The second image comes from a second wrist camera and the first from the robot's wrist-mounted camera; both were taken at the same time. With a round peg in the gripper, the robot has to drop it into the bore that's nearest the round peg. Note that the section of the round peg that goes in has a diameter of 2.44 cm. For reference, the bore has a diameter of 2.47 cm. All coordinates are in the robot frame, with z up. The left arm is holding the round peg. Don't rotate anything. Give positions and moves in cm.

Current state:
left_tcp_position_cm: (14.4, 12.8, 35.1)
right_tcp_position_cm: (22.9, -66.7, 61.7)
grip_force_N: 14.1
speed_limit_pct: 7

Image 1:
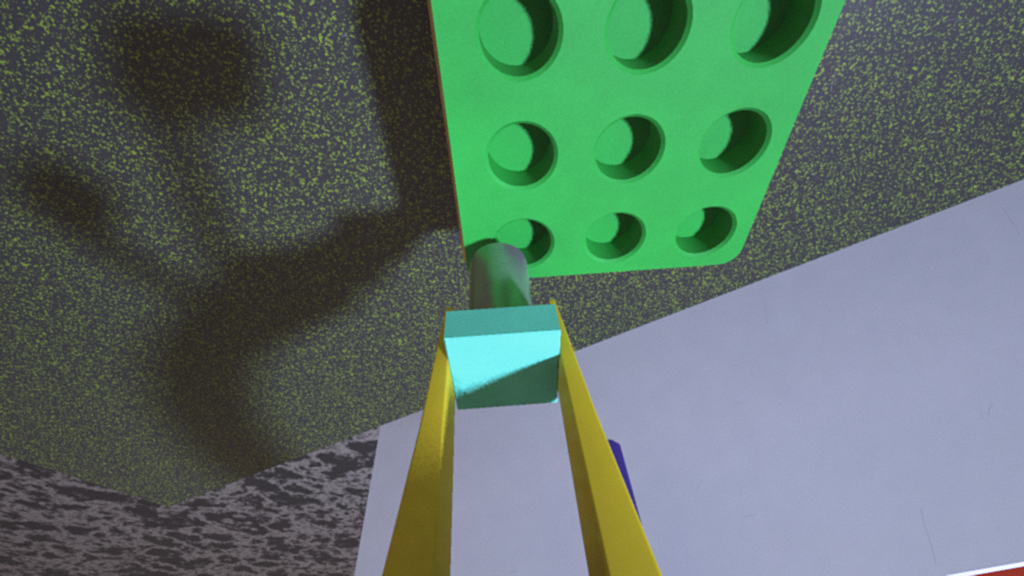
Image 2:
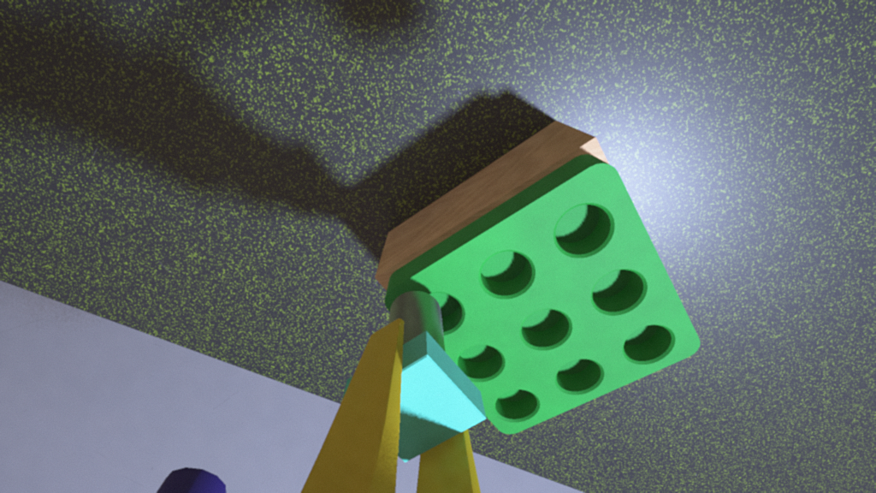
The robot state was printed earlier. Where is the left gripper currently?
(14.4, 12.8, 35.1)
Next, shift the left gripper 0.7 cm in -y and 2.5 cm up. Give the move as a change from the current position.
(0.0, -0.7, 2.5)
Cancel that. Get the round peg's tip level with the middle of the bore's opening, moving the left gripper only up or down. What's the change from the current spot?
(0.0, 0.0, -0.7)
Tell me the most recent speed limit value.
7%
